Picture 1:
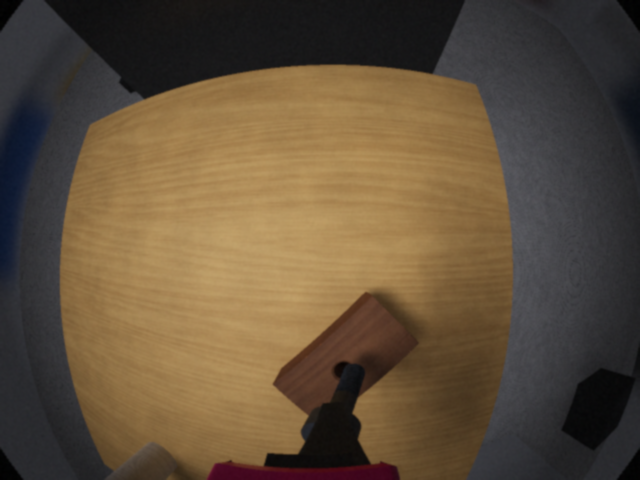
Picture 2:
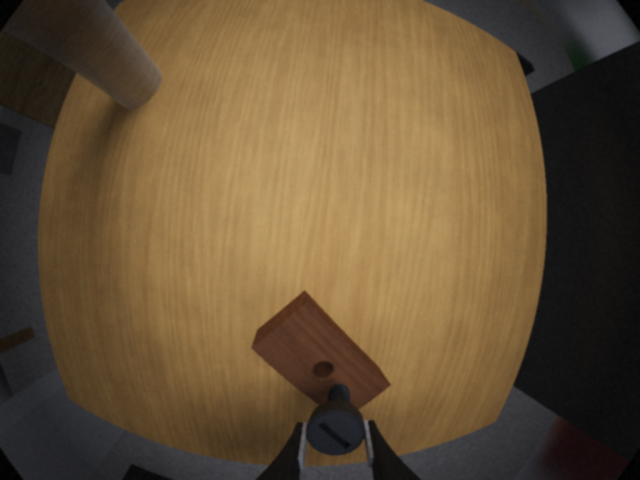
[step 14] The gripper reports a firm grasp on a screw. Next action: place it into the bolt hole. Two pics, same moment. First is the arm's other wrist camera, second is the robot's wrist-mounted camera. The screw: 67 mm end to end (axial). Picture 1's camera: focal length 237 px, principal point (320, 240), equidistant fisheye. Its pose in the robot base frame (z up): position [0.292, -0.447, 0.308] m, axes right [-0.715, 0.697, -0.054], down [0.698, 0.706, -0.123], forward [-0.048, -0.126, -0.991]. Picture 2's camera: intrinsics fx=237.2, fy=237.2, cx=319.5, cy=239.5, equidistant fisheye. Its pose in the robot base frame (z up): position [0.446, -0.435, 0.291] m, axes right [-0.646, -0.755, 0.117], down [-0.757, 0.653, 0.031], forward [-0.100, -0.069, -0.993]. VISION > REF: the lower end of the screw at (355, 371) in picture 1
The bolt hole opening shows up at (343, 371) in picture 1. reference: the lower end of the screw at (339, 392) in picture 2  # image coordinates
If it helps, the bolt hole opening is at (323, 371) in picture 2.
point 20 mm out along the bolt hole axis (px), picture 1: (345, 381)
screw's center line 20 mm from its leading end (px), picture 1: (348, 388)
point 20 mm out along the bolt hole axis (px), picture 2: (327, 384)
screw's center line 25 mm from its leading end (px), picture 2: (338, 405)
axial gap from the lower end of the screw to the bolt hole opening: 21.6 mm
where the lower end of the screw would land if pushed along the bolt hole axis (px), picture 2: (334, 377)
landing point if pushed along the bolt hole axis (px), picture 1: (352, 360)
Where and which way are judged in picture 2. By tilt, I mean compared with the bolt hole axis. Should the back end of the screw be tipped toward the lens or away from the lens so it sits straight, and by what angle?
Away from the lens, 20°
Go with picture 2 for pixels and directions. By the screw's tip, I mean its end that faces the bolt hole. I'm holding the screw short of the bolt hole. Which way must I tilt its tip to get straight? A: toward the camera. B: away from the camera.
A
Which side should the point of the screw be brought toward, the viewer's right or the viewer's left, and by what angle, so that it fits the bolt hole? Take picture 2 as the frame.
The viewer's left, 9°
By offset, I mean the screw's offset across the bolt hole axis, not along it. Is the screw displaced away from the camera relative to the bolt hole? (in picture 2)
Yes
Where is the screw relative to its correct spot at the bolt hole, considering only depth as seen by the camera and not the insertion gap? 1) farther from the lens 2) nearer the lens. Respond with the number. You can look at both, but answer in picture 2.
1
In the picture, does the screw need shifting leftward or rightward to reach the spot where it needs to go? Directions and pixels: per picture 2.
It needs shifting leftward.
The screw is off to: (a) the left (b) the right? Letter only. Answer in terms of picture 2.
b
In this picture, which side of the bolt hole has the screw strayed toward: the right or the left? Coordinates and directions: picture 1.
It has strayed toward the right.
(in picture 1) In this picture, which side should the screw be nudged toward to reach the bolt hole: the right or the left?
It should be nudged toward the left.
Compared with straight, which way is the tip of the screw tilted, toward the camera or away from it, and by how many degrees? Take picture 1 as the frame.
Toward the camera, 12°
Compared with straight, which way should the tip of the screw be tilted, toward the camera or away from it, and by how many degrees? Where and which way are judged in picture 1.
Away from the camera, 12°
